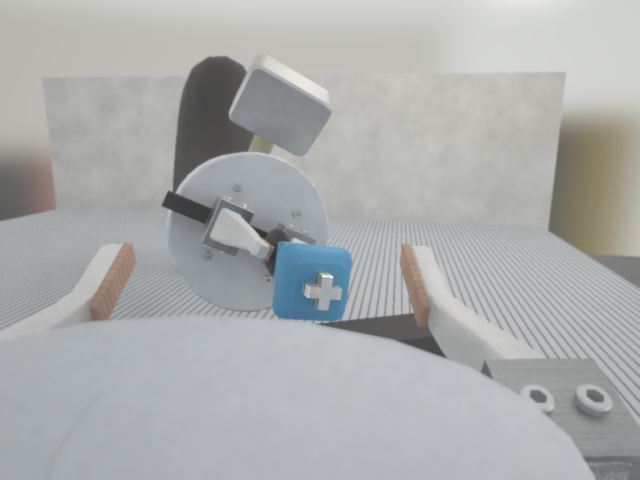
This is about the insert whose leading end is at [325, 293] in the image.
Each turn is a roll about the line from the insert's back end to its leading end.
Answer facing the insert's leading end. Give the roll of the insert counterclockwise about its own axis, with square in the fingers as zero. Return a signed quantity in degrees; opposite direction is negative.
17
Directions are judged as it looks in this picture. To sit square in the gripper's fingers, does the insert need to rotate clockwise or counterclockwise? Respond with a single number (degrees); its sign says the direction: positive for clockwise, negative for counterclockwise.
17
